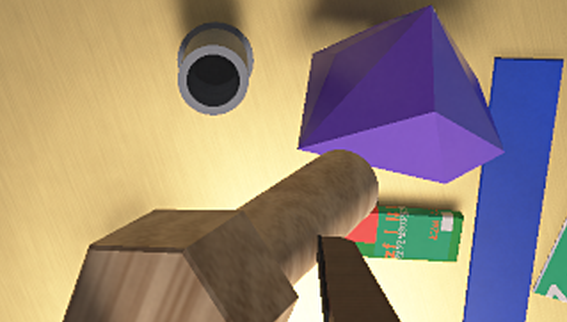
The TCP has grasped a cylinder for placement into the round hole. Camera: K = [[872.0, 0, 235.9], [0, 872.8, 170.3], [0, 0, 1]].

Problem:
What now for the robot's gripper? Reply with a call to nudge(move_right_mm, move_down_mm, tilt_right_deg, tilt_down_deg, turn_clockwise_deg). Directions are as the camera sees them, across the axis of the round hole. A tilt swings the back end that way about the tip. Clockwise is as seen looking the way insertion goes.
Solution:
nudge(-27.8, -0.7, 25, 3, 0)
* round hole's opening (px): (213, 80)
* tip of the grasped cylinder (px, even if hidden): (345, 184)
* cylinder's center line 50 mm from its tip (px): (235, 270)
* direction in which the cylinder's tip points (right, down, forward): [0.42, -0.23, 0.88]
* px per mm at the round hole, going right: 3.4
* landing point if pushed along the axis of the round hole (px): (308, 83)
